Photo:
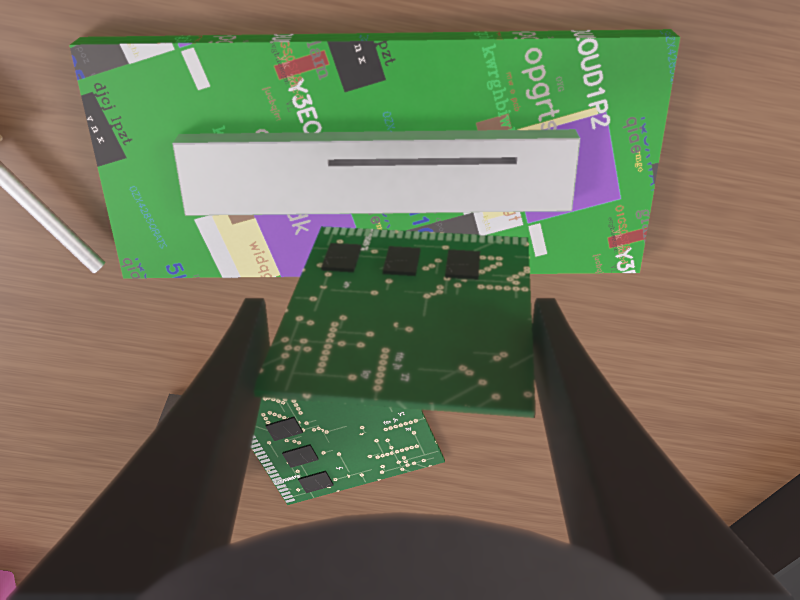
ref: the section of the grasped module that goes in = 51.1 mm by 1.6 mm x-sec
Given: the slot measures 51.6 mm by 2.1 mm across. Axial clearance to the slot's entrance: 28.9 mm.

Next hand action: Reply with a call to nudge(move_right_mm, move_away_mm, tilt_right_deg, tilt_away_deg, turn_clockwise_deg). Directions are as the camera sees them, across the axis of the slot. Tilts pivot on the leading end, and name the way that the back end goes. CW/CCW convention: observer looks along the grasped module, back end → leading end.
nudge(0.8, -7.0, 7, -1, -1)
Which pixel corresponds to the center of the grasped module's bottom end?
[423, 234]
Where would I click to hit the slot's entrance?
[422, 161]
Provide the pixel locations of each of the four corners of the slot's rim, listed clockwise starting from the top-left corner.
[327, 159], [517, 157], [516, 164], [328, 166]
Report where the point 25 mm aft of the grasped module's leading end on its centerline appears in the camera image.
[413, 288]
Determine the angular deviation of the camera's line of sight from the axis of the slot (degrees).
22°
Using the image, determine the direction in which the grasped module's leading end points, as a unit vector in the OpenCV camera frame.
[0.11, -0.55, 0.83]
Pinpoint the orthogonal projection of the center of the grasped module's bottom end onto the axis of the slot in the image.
[425, 208]
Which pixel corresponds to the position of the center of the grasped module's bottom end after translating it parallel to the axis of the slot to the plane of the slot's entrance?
[420, 185]
